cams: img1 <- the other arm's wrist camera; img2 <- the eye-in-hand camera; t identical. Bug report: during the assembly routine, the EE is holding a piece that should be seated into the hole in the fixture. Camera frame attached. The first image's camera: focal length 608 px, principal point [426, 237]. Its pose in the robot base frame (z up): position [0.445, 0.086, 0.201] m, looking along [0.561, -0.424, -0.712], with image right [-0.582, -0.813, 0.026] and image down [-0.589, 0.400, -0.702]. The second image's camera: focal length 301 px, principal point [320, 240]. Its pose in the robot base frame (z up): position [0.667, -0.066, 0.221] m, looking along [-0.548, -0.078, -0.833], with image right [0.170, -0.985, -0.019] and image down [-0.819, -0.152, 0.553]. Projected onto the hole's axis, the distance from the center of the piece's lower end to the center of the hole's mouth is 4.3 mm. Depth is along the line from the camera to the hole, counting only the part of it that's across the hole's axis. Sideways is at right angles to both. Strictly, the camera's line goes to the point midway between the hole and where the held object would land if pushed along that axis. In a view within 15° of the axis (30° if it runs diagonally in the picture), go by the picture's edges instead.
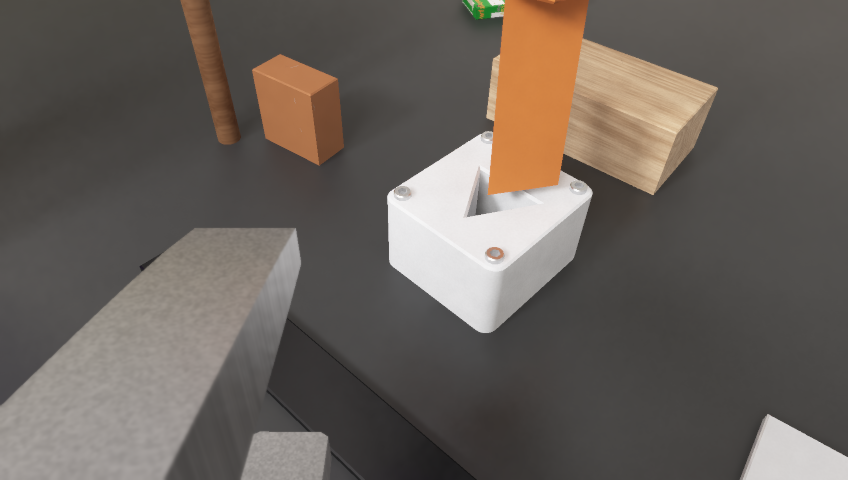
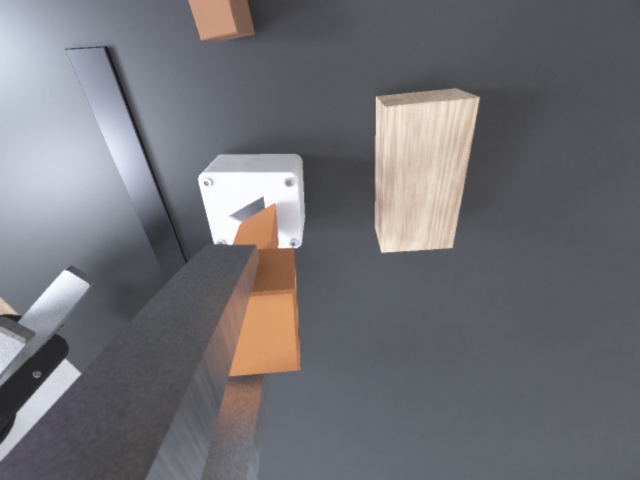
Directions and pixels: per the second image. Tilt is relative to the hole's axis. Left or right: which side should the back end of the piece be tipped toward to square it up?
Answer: Left

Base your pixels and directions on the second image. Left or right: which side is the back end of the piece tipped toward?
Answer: Right

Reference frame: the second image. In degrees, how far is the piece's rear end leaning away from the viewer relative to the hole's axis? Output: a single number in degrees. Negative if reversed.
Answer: -9

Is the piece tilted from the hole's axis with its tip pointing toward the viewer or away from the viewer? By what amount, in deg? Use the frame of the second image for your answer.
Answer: 9° away

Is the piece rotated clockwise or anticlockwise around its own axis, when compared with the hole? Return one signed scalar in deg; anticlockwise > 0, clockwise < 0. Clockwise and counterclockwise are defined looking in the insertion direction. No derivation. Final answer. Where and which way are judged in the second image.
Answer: 0

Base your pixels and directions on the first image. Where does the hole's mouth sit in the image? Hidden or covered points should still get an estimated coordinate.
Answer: [495, 194]

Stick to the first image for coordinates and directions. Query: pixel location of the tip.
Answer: [514, 179]

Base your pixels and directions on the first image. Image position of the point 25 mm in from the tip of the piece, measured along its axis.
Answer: [522, 116]

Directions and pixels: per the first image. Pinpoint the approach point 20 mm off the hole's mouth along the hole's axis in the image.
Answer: [501, 151]

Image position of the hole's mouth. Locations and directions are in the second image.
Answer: [253, 216]

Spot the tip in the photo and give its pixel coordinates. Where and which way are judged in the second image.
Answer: [264, 222]

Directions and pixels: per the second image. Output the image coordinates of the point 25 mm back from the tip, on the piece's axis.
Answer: [261, 240]

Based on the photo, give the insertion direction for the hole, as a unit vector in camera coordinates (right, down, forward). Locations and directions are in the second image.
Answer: [0.02, -0.55, 0.83]

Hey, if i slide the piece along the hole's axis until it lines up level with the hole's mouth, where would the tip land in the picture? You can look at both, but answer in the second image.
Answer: [265, 219]

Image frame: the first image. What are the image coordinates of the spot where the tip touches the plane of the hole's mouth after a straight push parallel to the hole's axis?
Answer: [513, 188]
